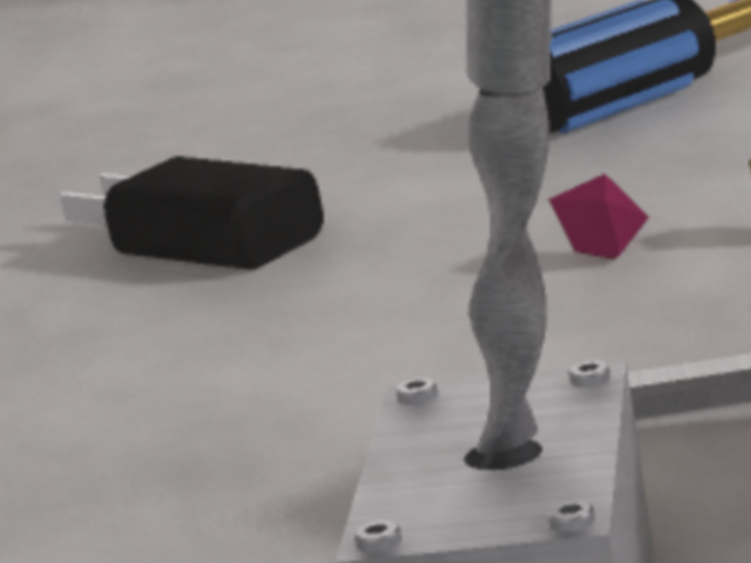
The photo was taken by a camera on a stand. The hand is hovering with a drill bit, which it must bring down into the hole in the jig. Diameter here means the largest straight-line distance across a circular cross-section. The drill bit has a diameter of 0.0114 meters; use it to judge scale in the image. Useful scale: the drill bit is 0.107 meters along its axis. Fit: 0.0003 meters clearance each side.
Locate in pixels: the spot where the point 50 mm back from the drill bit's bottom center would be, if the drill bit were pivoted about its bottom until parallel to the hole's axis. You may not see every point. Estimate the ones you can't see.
(452, 120)

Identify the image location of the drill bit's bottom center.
(507, 439)

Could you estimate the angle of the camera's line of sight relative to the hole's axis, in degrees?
67°

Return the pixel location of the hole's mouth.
(503, 454)

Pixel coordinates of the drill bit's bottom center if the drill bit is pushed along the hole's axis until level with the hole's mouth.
(509, 451)

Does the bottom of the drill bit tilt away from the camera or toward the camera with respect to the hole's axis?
Away

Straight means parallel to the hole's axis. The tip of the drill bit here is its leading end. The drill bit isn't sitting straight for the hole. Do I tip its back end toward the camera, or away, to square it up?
Away

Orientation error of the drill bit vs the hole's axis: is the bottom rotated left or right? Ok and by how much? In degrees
Left, 8°

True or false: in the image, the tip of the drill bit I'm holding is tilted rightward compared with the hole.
False

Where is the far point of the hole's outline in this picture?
(500, 439)

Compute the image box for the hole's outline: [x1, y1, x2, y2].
[463, 437, 542, 470]

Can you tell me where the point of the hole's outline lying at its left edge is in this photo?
(463, 460)

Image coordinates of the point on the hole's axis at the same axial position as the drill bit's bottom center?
(501, 441)

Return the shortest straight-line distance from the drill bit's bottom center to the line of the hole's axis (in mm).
1 mm
